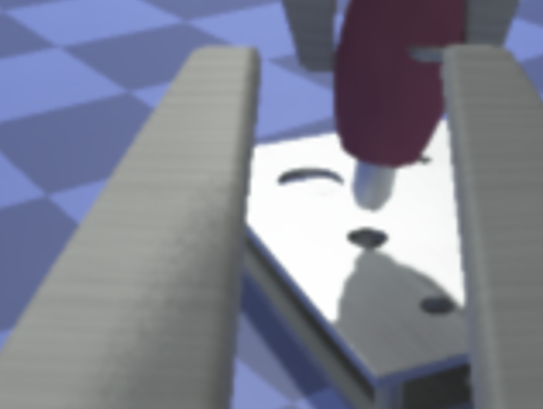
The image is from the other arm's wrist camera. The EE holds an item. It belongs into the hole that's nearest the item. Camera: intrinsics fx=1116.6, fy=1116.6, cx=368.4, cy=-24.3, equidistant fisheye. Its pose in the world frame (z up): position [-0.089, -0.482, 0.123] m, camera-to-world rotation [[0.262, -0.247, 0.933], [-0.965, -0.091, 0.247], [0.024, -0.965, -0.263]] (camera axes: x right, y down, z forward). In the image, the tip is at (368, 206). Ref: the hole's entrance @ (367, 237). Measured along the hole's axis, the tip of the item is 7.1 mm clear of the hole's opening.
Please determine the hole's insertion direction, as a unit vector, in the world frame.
[0.00, 0.00, -1.00]
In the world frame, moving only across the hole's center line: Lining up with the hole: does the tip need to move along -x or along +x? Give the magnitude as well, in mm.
+x, 0.1 mm
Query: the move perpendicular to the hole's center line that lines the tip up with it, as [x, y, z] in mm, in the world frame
[0.1, 0.1, 0.0]
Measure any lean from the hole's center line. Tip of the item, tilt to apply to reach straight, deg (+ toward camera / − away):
-5°
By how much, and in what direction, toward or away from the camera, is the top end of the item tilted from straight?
5° away from the camera
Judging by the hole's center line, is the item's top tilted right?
Yes
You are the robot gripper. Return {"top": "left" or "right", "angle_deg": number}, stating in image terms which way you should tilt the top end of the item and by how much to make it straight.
{"top": "left", "angle_deg": 9}
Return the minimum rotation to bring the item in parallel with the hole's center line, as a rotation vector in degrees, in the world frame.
[-7, -7, 0]
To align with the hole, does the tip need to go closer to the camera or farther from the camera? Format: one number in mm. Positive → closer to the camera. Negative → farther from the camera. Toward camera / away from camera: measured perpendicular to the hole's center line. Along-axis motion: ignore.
-0.1
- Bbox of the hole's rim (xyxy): [344, 227, 389, 248]
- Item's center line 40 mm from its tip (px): (405, 12)
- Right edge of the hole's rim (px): (389, 238)
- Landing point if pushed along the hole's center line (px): (367, 237)
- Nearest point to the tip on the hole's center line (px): (368, 206)
